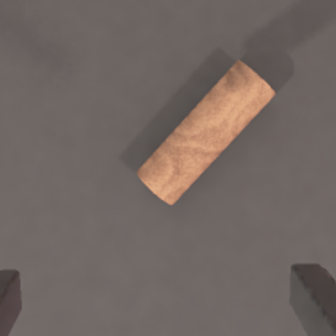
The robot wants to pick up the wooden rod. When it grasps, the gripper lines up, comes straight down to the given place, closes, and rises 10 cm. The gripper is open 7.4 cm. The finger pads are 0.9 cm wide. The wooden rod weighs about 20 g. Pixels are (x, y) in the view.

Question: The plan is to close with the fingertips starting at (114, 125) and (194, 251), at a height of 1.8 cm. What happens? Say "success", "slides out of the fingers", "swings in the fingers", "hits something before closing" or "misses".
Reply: slides out of the fingers
